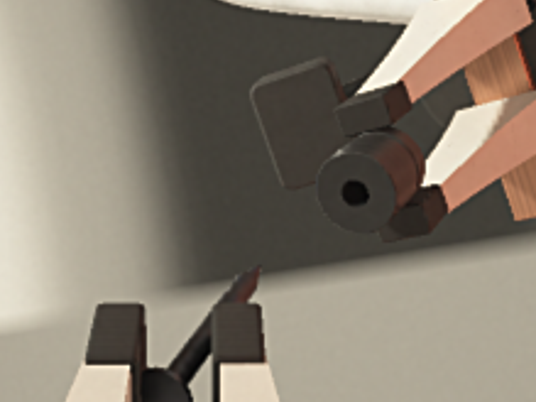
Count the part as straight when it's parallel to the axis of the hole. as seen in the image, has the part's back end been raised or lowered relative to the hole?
it's been lowered.

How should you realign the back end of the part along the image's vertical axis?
Tilt it up

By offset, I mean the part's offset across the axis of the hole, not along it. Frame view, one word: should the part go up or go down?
down

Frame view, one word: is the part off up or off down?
up

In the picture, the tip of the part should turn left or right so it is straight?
right

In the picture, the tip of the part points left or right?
left

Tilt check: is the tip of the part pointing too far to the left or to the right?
left
